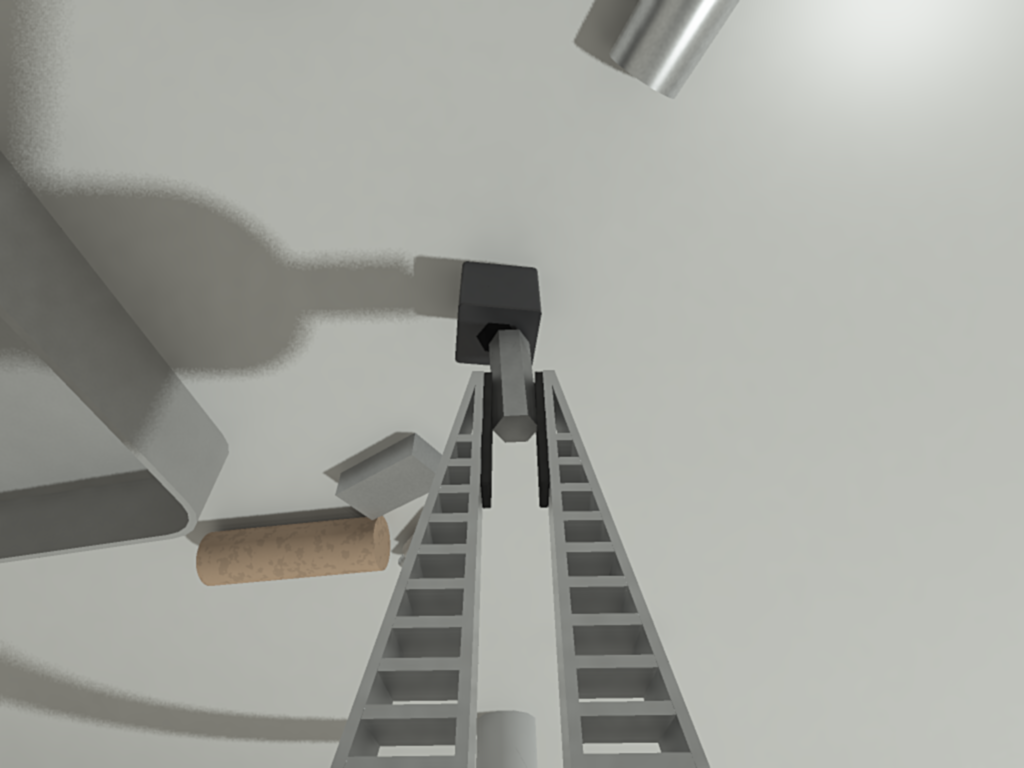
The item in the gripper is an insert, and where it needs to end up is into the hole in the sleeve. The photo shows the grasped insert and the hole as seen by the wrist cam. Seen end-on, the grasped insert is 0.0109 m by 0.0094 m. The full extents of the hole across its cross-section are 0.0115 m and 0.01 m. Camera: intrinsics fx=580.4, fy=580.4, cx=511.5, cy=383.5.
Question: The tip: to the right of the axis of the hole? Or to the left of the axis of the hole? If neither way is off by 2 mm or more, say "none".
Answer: Right
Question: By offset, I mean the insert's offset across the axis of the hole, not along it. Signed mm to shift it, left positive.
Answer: 3.3 mm
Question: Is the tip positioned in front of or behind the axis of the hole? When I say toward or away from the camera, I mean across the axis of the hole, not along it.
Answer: Behind
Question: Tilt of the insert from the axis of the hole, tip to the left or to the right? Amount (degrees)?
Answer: Left, 2.2 deg
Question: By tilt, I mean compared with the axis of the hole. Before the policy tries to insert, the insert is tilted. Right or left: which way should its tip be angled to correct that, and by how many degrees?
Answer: Right, 2.2 degrees
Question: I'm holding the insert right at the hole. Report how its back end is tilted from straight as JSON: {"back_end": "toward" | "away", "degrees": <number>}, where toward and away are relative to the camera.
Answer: {"back_end": "away", "degrees": 2.3}
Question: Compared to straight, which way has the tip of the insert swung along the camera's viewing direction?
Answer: Toward the camera
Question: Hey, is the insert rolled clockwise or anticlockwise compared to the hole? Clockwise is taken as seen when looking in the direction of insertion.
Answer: Anticlockwise
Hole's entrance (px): (496, 338)
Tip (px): (509, 343)
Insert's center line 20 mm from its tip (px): (513, 395)
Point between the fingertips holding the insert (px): (513, 384)
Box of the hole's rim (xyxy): [477, 322, 516, 352]
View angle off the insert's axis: 40.1 deg
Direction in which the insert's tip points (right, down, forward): [-0.06, -0.69, 0.72]
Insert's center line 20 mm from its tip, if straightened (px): (510, 393)
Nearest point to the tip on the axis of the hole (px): (496, 341)
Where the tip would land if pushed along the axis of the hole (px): (509, 340)
